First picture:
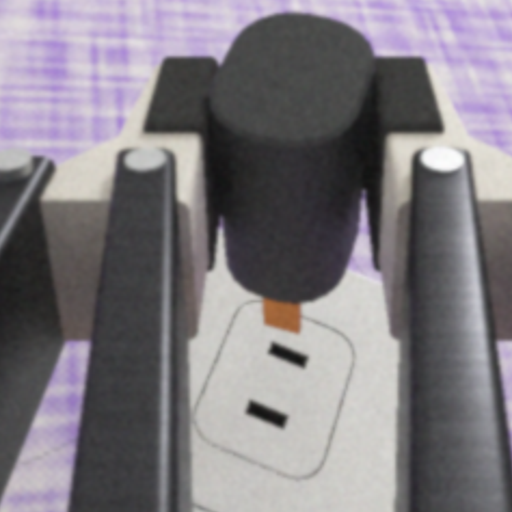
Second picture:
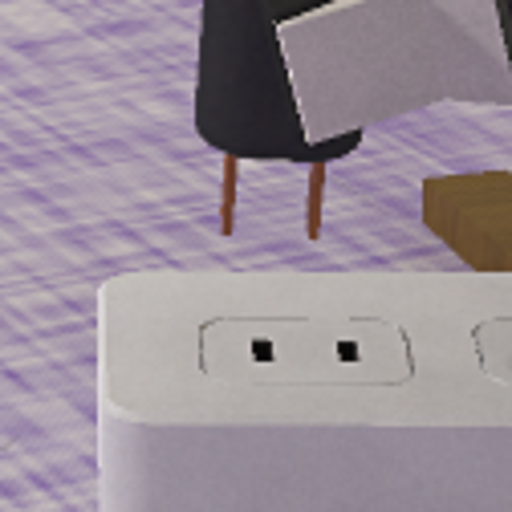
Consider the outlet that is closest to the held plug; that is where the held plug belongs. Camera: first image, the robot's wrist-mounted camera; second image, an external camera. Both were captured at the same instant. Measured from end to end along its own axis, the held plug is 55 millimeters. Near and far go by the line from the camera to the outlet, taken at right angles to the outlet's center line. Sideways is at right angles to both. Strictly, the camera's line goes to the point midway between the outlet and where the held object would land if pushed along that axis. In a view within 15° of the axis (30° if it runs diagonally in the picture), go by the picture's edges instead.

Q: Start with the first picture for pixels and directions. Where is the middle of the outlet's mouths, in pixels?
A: (277, 384)

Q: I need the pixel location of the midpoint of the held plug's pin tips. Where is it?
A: (293, 295)

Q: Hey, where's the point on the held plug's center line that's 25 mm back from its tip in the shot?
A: (293, 209)

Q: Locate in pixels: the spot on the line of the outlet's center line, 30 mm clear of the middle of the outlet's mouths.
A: (316, 303)

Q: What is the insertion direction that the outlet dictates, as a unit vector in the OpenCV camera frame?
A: [-0.22, 0.66, 0.72]

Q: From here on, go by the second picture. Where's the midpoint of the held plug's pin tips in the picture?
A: (269, 227)

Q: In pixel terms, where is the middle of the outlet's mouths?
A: (305, 350)

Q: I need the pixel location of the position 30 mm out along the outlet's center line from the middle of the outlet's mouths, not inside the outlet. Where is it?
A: (306, 159)

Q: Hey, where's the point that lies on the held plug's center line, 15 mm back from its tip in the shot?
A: (276, 141)

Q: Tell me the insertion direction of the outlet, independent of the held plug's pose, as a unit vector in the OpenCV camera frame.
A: [0.01, 0.98, 0.18]

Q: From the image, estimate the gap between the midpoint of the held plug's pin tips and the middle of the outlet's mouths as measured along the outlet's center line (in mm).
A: 20.8

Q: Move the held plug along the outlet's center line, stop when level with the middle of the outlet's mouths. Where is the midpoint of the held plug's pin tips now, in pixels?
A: (268, 360)

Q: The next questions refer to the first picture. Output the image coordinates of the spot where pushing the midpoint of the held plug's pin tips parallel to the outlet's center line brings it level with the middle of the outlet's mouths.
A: (269, 350)

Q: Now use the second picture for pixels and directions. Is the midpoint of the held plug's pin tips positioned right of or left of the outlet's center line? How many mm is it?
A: 5.4 mm left

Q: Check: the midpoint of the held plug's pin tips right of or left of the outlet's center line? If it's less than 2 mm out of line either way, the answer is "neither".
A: Left

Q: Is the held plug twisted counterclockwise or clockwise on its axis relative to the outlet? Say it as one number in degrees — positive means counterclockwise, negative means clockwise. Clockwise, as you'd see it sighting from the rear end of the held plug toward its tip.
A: +1

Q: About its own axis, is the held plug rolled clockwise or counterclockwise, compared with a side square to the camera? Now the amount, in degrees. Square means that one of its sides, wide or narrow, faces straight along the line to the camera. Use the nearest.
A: 6° counterclockwise

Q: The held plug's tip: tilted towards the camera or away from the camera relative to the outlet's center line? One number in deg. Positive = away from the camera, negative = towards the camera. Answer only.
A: +12

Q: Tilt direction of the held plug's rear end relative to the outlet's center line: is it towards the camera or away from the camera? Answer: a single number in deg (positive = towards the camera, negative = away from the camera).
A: +12

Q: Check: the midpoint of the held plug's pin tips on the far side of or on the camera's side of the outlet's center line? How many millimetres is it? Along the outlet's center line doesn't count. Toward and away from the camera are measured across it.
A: 4.0 mm to the camera's side

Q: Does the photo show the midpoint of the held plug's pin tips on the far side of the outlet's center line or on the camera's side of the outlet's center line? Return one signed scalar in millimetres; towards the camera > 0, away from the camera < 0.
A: +4.0

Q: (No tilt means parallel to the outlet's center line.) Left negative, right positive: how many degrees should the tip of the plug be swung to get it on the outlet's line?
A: 4°

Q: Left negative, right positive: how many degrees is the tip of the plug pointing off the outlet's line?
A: -4°

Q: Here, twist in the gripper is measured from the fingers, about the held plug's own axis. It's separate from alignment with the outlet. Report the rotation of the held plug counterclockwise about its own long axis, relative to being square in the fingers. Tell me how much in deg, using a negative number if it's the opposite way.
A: -17
